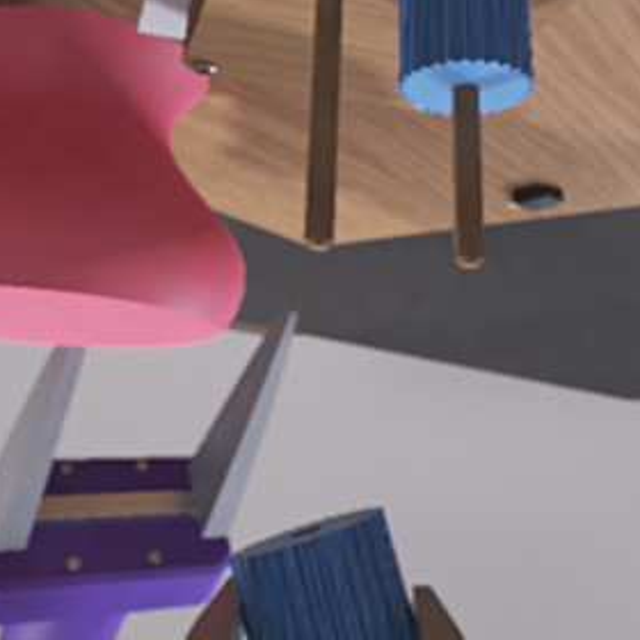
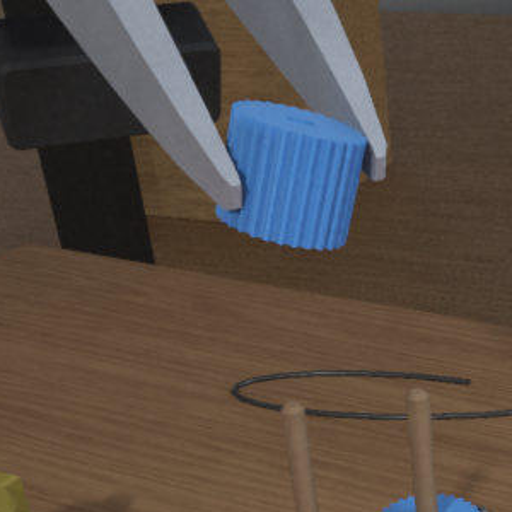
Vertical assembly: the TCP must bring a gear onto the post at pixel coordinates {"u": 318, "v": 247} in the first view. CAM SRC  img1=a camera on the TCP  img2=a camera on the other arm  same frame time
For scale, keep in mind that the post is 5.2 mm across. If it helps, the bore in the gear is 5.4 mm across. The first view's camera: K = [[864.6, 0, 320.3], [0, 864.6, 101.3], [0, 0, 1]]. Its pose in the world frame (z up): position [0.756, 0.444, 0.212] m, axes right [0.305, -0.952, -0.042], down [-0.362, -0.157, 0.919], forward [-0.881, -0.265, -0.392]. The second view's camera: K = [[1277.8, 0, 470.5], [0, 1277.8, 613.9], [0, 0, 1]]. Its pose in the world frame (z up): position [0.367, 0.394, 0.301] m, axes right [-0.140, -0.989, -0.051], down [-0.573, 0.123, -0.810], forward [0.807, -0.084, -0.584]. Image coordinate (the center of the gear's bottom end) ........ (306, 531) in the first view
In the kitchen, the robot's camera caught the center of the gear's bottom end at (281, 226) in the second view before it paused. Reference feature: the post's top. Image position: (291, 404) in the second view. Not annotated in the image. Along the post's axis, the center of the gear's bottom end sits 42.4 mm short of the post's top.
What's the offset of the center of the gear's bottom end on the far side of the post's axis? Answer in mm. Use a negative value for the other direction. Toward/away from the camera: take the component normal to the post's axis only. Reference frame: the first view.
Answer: 11.1
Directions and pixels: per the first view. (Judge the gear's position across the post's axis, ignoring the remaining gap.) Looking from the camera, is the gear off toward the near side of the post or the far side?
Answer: Far side
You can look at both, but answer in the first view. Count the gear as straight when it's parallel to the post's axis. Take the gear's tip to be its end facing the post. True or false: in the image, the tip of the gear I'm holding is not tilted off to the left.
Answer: False
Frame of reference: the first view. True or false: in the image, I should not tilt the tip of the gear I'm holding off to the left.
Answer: True
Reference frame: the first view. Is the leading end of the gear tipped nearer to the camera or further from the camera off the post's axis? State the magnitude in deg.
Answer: nearer, 2 deg
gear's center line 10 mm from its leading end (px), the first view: (324, 602)
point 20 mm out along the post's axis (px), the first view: (312, 375)
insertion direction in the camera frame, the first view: [0.04, -0.92, 0.39]
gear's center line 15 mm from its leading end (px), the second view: (296, 146)
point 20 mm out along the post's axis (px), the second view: (279, 317)
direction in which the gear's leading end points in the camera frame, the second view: [-0.25, 0.84, 0.48]
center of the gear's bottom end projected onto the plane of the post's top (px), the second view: (309, 425)
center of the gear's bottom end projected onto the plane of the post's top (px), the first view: (318, 262)
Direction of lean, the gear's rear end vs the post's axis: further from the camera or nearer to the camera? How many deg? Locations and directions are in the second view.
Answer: further, 3 deg
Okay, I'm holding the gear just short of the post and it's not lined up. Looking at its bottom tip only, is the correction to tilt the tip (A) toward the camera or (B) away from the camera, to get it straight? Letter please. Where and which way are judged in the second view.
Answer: B
